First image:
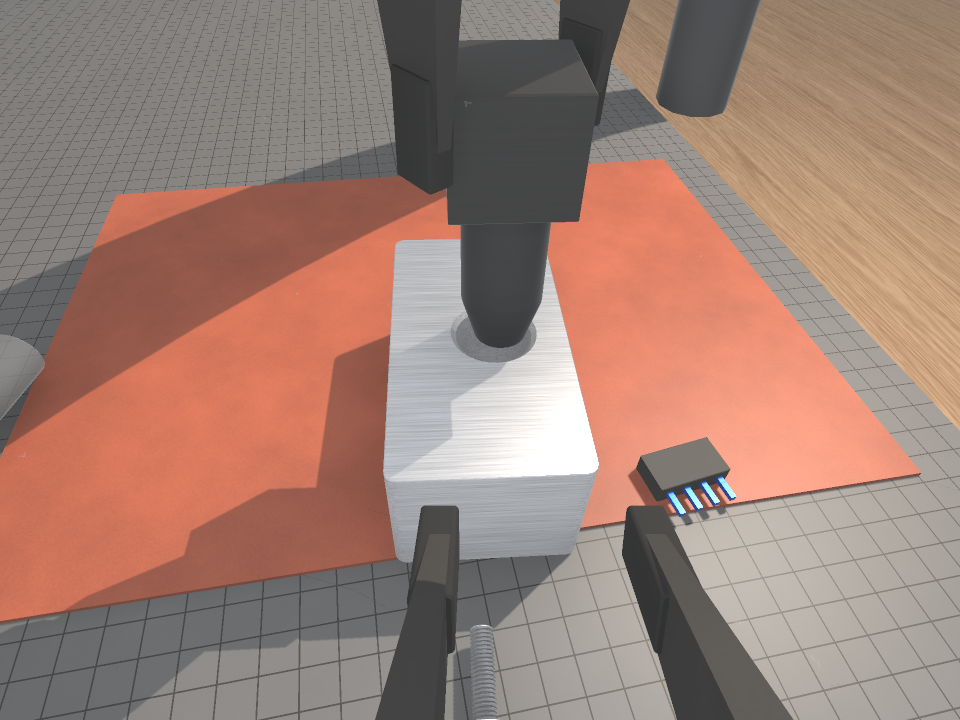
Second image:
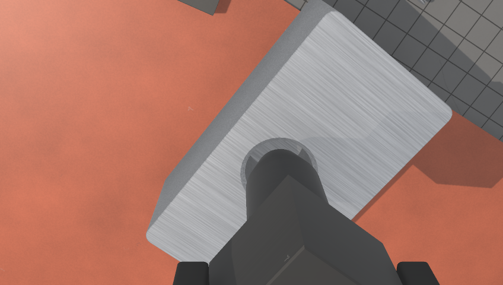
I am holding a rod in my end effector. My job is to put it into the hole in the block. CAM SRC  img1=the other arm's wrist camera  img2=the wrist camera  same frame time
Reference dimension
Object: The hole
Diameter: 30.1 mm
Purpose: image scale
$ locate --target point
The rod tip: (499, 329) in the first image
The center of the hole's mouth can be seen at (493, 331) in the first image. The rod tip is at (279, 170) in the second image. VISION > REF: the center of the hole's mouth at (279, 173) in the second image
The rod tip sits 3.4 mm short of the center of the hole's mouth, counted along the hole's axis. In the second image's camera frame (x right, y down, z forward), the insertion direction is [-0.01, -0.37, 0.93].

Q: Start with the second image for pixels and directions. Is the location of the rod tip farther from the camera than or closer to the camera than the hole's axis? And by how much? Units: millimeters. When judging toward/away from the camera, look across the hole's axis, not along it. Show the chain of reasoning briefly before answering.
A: The second image: tip at (279, 170), hole at (279, 173)
The first image: tip at (499, 329), hole at (493, 331)
Let g be the gap along the axis, d the offset away from the second image's camera, and s the offset to the right in the second image
s ≈ 0.4 mm
In the second image it looks -1.3 mm out along the axis: 0.43 g + 0.9 d = -1.3
In the first image it looks 1.0 mm out along the axis: 0.73 g + 0.4 d - 0.55 s = 1.0
Solving: g = 3.3 mm, d = -3.0 mm
So: 3.0 mm closer

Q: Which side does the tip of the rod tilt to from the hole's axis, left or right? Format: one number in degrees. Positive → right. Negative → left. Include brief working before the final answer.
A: Tip at (279, 170)
50 mm back along its center line: (291, 233)
If it were straight, that would be at (288, 233)
The difference has a component of 2.9 px right
At about 3.0 px/mm, that's 2.9 / 3.0 = 1.0 mm
Its back end leans asin(1.0 / 50) = 1° that way, so its tip points left
So: -1
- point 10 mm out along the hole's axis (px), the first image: (494, 312)
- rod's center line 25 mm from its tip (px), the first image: (502, 279)
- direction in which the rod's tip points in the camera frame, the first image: [-0.02, 0.69, 0.73]
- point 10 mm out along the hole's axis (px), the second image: (280, 184)
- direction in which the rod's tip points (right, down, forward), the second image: [-0.03, -0.37, 0.93]
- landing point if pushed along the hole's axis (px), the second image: (279, 167)
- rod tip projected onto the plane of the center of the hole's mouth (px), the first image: (499, 335)

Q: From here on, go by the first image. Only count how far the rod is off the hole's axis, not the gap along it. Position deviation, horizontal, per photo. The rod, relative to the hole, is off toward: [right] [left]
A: Right

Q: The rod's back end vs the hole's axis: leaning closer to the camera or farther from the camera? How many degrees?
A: 1° closer
